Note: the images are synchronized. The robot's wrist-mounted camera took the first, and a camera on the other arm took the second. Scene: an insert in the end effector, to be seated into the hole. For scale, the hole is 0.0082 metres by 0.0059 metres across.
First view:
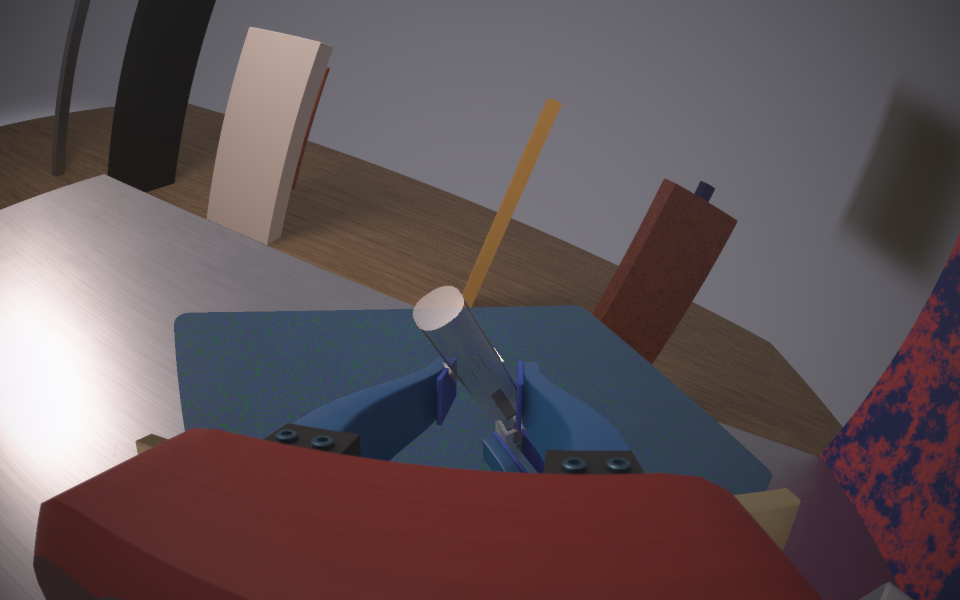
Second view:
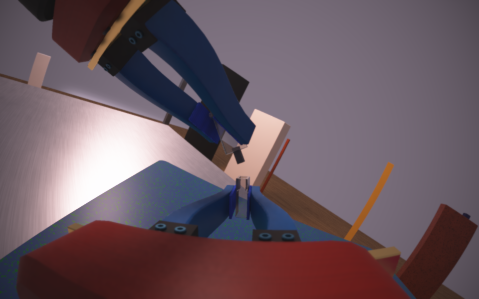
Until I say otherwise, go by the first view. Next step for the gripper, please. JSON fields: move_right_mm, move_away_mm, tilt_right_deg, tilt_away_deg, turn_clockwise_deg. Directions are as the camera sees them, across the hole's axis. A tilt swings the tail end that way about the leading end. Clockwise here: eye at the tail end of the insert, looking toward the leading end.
{"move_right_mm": 0.5, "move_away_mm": 2.2, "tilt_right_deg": 20, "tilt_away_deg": 9, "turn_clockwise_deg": 2}
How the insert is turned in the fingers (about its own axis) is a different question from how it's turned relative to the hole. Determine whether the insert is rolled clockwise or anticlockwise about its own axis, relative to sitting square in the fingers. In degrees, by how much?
Anticlockwise, 32 degrees
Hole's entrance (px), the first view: (509, 423)
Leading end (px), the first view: (509, 411)
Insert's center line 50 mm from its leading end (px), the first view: (466, 349)
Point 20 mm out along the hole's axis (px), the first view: (510, 397)
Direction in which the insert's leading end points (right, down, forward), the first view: [0.37, 0.66, 0.65]
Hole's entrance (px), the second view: (243, 177)
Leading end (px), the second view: (241, 162)
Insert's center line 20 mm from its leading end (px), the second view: (232, 139)
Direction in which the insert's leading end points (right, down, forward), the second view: [0.34, 0.94, -0.04]
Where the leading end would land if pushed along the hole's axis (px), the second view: (241, 177)
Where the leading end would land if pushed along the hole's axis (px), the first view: (508, 426)
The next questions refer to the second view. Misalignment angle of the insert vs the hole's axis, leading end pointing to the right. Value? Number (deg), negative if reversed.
21
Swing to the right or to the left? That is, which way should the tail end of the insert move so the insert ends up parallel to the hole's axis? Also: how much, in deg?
Right, 21 degrees
